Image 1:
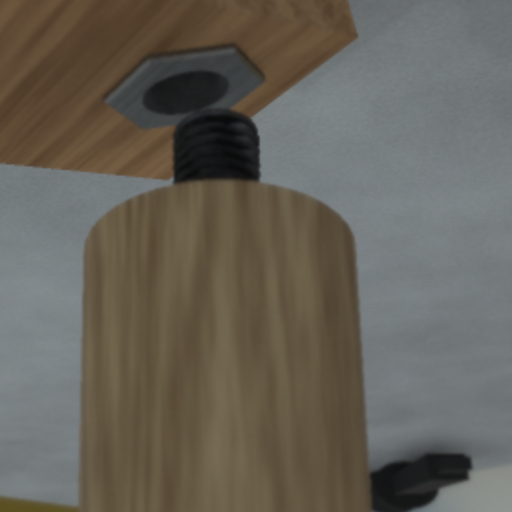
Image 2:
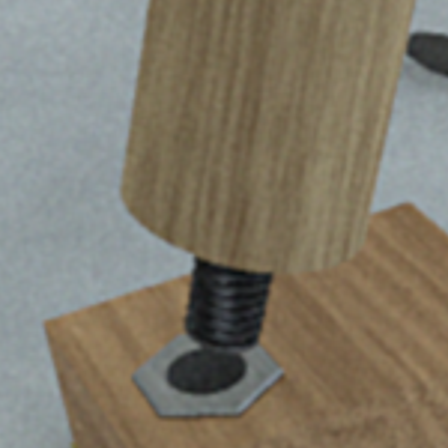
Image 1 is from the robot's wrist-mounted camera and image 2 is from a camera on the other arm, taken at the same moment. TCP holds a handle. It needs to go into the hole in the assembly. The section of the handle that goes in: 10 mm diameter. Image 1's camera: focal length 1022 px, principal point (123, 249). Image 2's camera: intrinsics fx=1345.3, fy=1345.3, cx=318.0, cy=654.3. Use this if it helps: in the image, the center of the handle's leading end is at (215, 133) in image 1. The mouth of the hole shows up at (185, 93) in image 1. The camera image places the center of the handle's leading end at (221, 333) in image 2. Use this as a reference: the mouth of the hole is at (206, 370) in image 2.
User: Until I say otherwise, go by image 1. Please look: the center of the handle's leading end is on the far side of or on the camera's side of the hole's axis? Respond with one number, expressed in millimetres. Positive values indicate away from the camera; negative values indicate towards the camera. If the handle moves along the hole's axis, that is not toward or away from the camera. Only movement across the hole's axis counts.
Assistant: -4.4
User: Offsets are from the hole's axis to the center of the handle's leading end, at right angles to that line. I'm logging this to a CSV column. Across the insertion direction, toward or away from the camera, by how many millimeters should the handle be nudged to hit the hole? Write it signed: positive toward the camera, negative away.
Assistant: -4.4
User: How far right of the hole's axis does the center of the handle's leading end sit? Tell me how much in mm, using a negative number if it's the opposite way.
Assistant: 2.5
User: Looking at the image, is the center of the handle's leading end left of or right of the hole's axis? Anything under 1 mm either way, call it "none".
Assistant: Right
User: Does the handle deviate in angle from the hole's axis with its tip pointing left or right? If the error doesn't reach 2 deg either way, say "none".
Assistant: Right
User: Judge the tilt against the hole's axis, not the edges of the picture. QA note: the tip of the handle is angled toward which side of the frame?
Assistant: Right
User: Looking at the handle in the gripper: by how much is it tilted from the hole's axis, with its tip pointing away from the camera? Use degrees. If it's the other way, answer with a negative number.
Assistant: 14
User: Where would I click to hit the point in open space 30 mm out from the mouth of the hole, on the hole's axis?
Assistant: (235, 328)
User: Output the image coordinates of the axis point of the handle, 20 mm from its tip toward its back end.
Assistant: (218, 285)
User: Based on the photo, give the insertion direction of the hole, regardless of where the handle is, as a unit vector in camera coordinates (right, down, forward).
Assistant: [-0.16, -0.93, 0.33]
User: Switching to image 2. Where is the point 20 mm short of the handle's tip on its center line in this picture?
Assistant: (249, 180)
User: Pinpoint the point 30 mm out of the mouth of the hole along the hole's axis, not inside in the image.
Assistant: (171, 151)
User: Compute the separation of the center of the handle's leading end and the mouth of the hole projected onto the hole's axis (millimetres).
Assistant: 8.1
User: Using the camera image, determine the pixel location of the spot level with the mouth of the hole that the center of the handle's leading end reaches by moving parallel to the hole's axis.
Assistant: (229, 387)
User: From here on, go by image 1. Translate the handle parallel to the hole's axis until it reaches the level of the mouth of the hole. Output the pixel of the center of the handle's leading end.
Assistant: (202, 72)
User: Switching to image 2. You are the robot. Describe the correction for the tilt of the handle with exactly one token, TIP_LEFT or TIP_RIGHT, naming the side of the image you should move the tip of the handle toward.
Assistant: TIP_RIGHT
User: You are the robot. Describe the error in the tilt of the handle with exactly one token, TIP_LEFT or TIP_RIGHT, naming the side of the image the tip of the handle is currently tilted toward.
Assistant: TIP_LEFT
